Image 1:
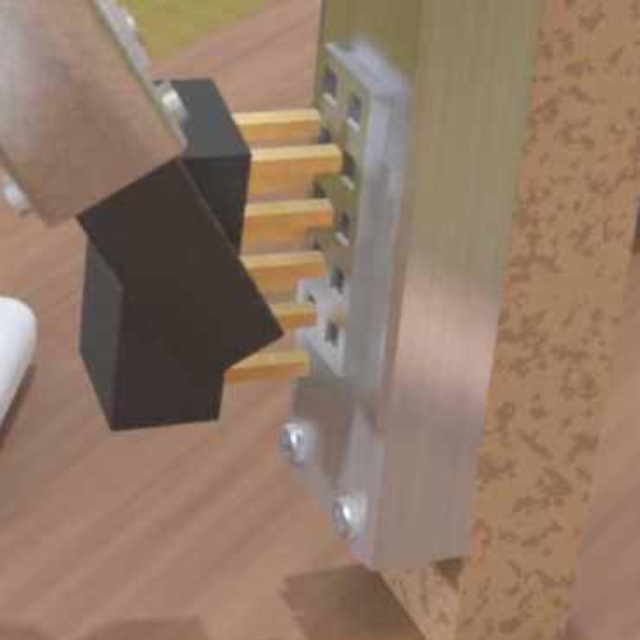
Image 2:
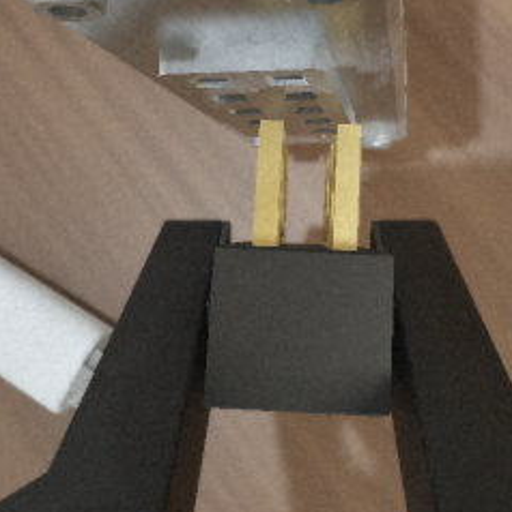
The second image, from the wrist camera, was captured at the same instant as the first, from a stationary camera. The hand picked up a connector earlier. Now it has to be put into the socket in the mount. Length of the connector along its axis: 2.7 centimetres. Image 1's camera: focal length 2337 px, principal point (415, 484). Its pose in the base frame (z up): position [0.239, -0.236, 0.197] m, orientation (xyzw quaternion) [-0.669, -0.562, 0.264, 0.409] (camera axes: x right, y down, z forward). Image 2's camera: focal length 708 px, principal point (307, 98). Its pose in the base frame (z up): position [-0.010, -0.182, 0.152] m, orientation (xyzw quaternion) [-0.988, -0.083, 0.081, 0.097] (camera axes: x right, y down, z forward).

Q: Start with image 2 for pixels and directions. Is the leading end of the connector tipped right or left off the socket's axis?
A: Right

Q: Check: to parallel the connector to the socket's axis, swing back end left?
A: No

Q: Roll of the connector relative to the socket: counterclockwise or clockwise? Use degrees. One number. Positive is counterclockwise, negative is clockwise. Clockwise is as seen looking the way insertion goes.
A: -9

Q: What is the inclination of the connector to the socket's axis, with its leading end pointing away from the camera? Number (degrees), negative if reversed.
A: -1

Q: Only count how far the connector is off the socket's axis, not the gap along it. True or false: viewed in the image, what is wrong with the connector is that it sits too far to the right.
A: True

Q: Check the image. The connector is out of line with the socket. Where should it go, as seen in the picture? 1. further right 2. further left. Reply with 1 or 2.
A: 2

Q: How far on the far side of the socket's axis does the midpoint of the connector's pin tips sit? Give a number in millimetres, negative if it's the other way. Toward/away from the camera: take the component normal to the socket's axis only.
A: 1.8

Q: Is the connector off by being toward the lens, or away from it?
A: Away from the lens, 1.8 mm.
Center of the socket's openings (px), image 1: (330, 213)
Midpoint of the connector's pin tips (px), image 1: (312, 245)
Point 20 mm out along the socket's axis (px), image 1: (184, 226)
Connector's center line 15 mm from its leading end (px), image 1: (199, 254)
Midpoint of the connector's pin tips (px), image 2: (308, 143)
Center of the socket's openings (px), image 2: (276, 110)
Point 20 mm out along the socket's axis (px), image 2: (275, 274)
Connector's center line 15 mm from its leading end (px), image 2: (302, 264)
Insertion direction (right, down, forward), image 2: [0.00, -0.98, 0.21]
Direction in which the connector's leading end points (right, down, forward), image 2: [0.05, -0.98, 0.19]
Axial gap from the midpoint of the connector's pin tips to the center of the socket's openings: 3.9 mm
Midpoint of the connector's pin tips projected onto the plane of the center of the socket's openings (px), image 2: (308, 113)
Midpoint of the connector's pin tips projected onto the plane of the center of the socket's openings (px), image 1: (339, 242)

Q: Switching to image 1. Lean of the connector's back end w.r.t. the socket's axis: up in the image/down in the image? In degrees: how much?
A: 1° up

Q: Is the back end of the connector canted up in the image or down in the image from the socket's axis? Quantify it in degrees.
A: 1° up
